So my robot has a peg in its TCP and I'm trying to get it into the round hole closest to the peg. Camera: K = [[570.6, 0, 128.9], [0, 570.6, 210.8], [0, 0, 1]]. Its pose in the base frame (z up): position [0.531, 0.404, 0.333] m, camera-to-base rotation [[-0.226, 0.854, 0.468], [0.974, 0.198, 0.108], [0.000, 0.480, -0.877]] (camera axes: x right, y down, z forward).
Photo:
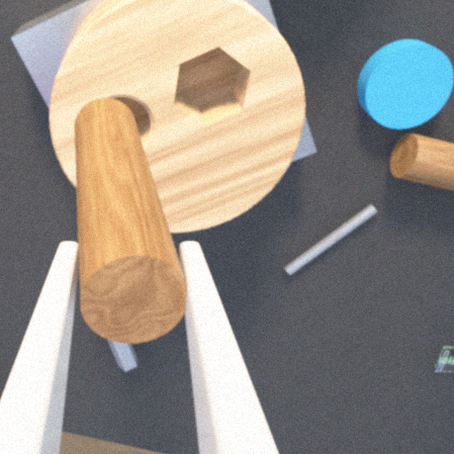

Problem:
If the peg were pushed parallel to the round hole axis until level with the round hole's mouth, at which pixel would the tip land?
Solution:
(106, 114)
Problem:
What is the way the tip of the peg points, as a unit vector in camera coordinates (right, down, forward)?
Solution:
[-0.10, -0.47, 0.88]
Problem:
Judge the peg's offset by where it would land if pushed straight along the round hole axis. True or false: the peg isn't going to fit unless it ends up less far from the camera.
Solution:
False
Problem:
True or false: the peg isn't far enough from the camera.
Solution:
True
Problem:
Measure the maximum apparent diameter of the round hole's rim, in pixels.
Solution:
58
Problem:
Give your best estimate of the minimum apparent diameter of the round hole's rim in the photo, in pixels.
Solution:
55
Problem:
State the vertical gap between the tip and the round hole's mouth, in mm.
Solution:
17.0
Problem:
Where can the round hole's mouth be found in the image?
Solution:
(121, 126)
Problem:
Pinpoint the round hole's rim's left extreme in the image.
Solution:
(93, 124)
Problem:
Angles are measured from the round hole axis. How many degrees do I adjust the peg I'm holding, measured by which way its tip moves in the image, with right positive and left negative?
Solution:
5°
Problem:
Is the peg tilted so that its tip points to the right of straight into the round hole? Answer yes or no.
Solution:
no
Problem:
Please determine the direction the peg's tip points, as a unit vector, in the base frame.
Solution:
[0.03, -0.09, -1.00]
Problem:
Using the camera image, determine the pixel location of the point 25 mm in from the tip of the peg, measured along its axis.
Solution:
(108, 148)
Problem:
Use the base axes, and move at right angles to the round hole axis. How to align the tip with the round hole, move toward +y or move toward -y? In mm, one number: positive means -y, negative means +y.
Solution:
-8.4
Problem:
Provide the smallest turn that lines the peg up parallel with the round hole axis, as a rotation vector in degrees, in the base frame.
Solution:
[5, 2, 0]
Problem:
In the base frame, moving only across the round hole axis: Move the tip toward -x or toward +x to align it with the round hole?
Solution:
+x
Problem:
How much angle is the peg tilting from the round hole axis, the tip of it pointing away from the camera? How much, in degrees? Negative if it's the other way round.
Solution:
1
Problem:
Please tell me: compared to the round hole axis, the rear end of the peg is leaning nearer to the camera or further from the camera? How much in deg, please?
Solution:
1 degree nearer
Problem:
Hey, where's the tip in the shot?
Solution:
(105, 127)
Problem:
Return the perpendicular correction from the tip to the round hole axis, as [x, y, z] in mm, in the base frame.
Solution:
[3.9, 8.4, 0.0]
